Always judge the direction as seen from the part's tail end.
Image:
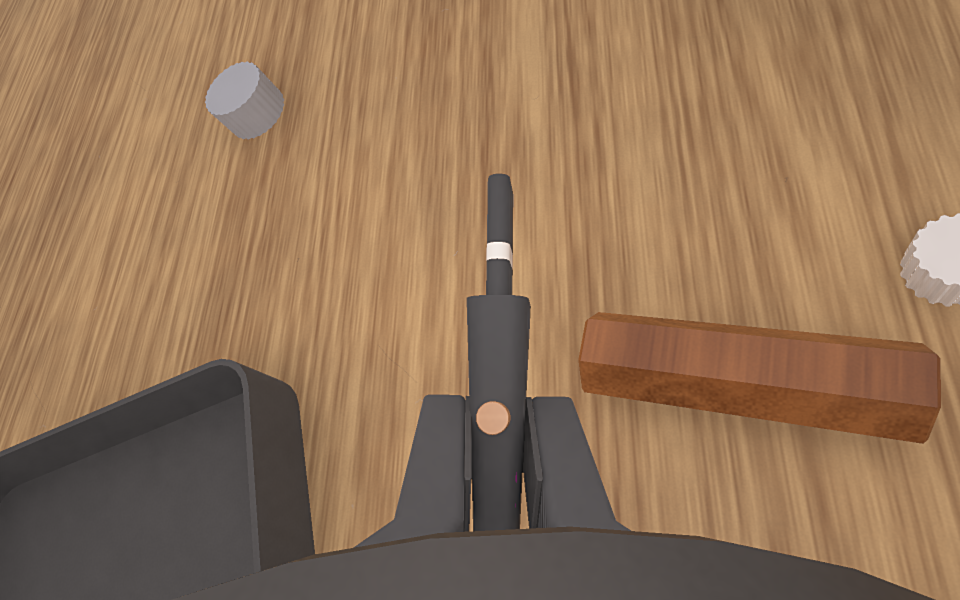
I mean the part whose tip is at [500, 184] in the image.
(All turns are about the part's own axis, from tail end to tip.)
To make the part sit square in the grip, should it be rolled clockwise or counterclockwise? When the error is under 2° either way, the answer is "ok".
clockwise
